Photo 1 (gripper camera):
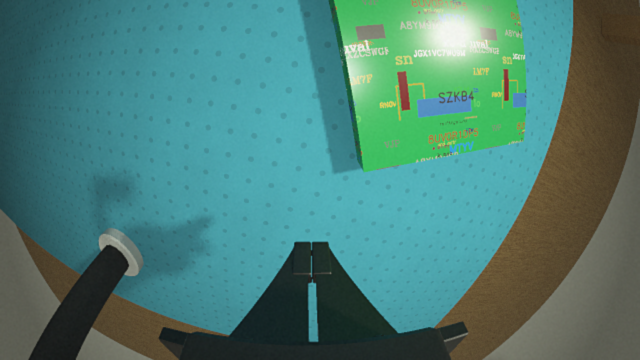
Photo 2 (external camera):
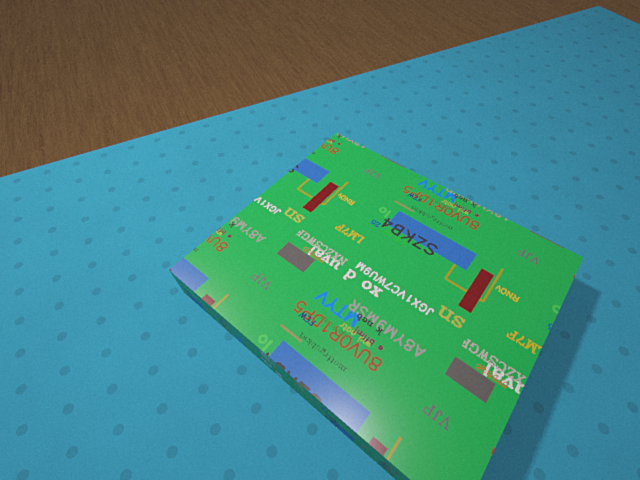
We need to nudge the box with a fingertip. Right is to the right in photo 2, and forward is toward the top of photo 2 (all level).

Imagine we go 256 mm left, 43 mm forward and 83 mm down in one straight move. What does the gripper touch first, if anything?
Nothing
